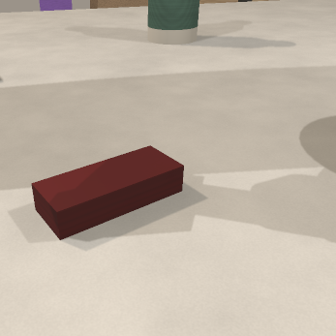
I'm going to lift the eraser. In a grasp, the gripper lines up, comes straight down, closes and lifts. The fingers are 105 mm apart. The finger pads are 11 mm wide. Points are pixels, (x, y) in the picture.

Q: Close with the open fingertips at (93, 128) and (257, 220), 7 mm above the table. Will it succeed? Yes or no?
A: Yes
